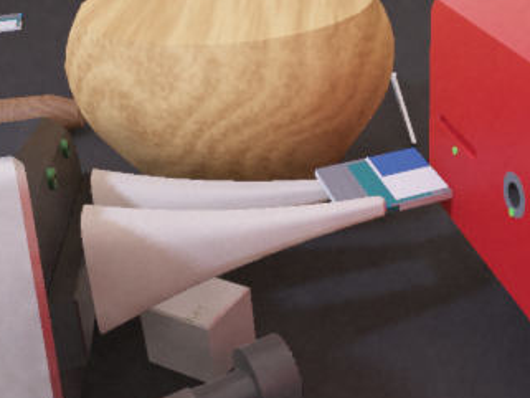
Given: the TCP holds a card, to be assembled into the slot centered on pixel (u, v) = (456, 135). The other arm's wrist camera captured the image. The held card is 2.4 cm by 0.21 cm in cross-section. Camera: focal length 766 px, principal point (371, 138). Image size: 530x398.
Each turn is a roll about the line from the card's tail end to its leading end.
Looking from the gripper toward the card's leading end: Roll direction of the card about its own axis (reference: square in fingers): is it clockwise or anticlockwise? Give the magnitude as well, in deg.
Clockwise, 20.9°
